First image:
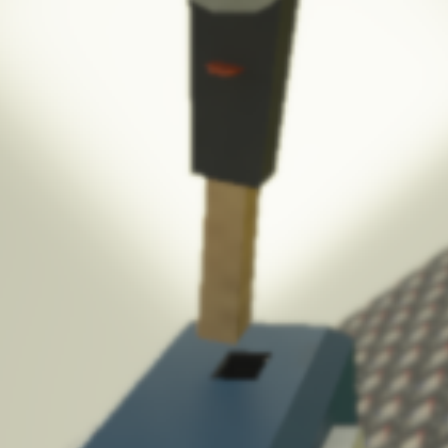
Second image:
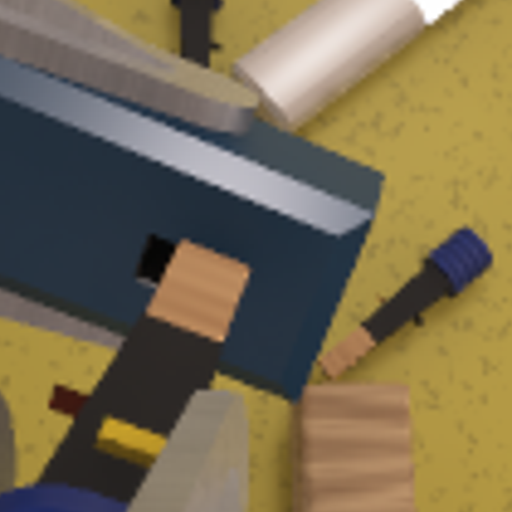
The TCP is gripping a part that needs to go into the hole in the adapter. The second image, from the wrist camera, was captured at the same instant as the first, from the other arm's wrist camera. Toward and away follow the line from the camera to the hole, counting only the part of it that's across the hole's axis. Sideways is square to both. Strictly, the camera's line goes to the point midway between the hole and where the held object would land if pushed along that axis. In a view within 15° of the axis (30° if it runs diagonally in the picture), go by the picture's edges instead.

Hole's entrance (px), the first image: x=242, y=365
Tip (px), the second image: x=210, y=270
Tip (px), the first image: x=225, y=330
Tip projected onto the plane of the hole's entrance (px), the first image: x=227, y=354
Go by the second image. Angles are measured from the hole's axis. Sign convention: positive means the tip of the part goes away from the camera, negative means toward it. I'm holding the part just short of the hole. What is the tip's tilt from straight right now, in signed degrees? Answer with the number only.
-9.2
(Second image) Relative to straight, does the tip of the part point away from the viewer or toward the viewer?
toward
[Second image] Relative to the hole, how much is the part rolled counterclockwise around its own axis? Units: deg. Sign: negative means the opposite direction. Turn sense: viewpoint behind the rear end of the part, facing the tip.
-0.3
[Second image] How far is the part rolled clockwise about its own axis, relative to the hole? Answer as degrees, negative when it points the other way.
+0.3
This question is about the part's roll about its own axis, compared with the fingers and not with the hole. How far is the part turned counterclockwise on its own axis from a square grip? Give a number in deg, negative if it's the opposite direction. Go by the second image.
-22.5
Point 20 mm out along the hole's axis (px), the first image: x=218, y=157
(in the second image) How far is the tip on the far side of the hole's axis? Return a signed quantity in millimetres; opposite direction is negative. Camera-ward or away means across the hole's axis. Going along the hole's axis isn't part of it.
-2.5
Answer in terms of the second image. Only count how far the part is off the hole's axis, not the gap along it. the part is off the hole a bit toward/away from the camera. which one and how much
toward, 2.5 mm
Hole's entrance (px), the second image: x=179, y=271
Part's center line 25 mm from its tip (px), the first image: x=241, y=65
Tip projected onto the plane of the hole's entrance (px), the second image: x=215, y=261
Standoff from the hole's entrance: 2.5 mm
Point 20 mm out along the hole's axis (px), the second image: x=130, y=351
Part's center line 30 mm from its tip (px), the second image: x=126, y=465
